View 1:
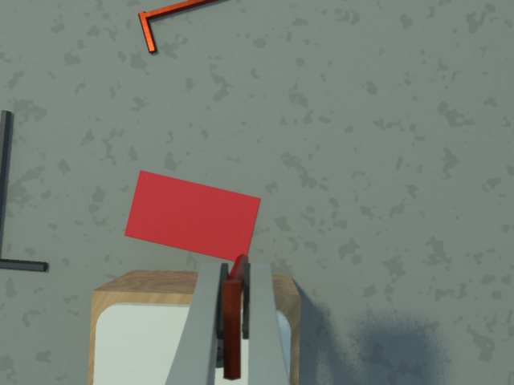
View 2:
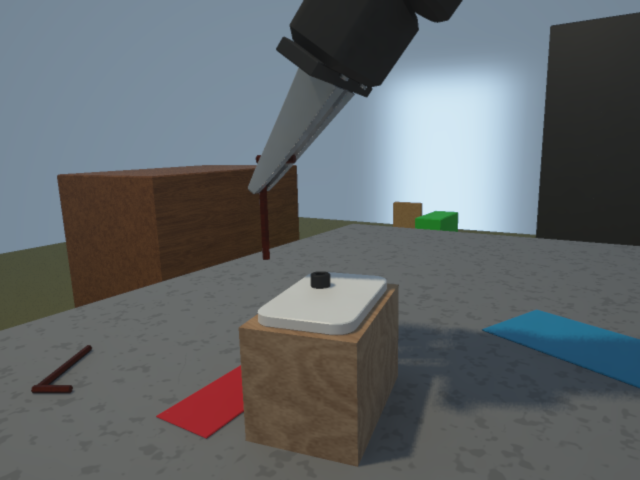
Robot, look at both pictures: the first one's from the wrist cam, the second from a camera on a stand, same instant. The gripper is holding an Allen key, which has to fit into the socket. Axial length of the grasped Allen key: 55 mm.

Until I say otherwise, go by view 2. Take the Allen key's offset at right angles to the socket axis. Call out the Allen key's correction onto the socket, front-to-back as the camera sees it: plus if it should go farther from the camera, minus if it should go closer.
-21.2 mm
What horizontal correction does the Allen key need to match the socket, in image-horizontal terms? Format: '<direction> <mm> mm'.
right 27.6 mm
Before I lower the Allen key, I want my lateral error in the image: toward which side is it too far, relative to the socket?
The left.
